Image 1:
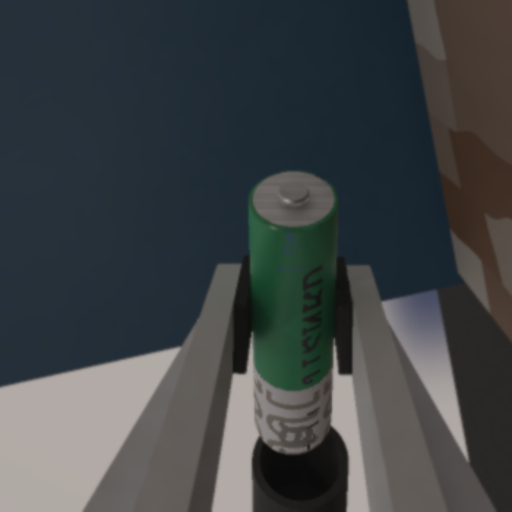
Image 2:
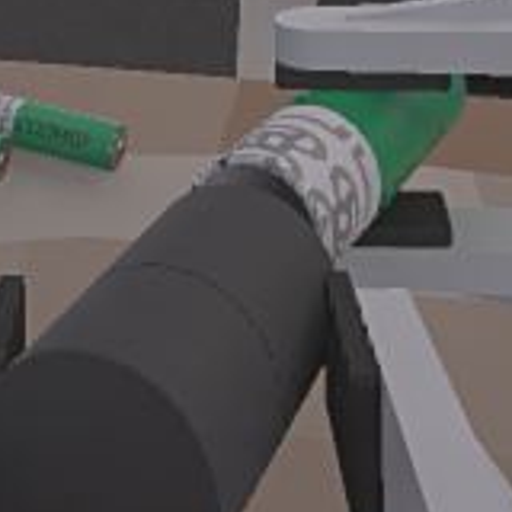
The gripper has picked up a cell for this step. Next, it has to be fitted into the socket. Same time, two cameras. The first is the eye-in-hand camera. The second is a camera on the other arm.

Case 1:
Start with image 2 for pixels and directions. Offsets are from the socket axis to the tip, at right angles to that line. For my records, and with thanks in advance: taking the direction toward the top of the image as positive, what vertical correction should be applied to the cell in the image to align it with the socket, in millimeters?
-1 mm
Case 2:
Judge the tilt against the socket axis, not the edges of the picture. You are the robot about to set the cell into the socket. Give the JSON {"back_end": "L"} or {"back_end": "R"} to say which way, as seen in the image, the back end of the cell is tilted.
{"back_end": "R"}
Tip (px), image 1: (293, 415)
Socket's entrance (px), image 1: (300, 458)
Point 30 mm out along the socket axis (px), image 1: (303, 327)
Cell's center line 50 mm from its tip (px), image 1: (293, 197)
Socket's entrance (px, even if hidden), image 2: (239, 289)
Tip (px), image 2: (252, 233)
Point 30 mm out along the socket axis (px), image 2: (327, 172)
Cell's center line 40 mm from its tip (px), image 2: (385, 106)
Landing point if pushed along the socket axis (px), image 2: (223, 270)
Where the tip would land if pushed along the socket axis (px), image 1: (292, 450)
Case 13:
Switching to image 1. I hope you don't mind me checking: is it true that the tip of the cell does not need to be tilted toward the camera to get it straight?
No
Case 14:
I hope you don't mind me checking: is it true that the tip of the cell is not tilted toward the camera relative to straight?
Yes
